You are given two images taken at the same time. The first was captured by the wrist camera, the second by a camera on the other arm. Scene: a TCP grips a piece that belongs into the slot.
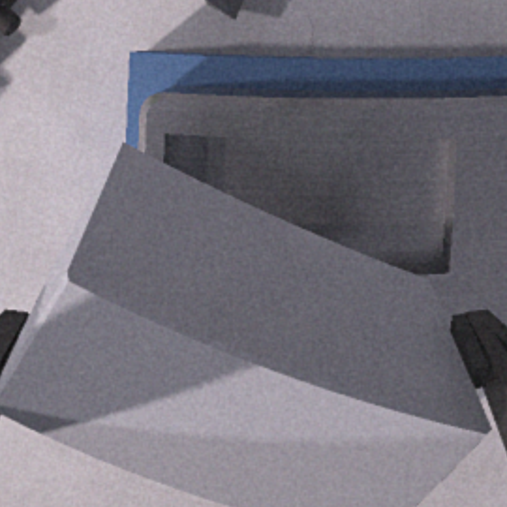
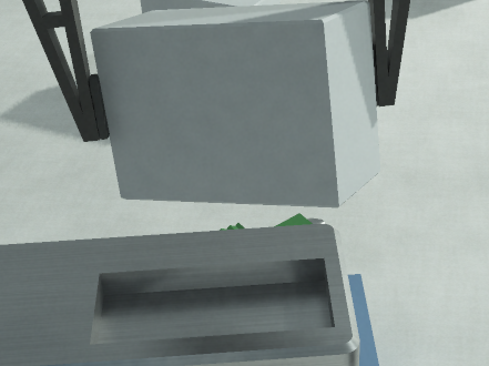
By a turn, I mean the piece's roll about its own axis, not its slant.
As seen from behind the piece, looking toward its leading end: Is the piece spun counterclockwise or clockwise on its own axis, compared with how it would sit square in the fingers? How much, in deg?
clockwise, 29°
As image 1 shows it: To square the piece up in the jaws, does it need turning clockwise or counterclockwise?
counterclockwise
